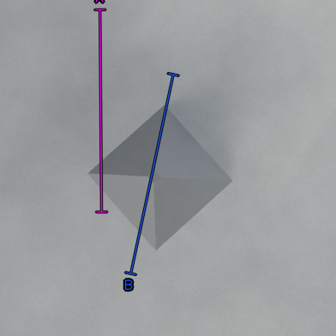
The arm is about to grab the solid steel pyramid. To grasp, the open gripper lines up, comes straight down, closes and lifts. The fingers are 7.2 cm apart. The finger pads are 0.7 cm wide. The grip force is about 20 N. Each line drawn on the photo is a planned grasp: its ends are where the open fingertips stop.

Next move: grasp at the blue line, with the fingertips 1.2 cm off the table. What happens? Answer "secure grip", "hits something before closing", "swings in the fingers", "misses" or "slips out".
slips out
